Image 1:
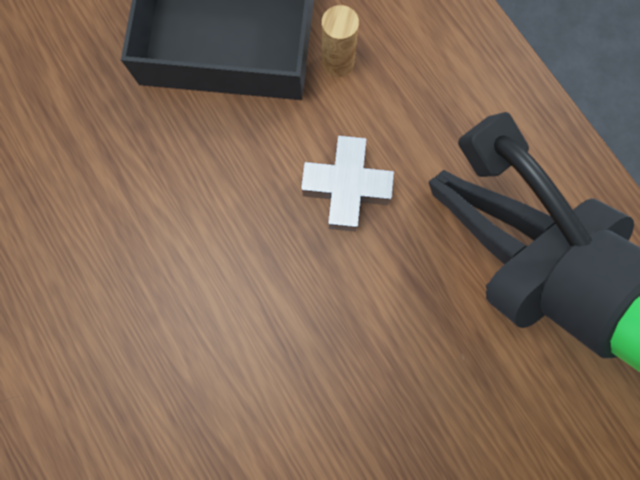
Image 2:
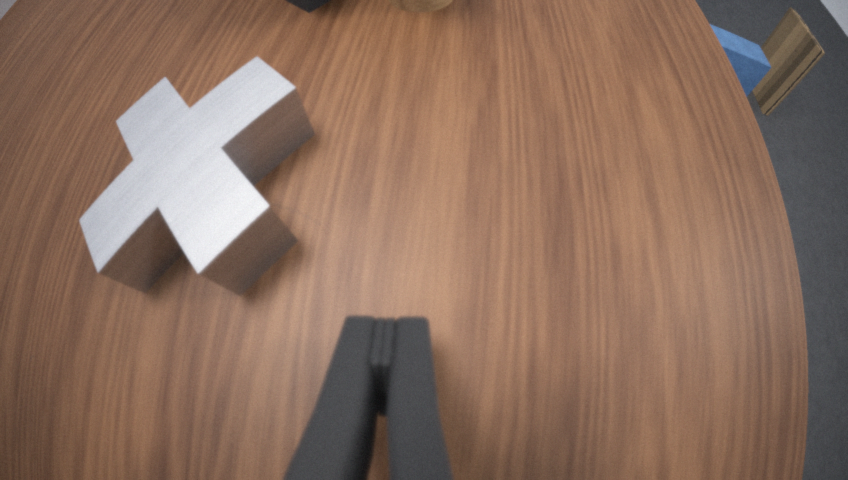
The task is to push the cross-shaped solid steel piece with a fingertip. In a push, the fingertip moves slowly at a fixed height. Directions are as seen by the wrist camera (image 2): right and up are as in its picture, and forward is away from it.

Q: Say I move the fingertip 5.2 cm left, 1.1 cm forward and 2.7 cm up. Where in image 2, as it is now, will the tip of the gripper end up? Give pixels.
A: (218, 236)

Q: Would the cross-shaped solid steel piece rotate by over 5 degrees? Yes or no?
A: Yes
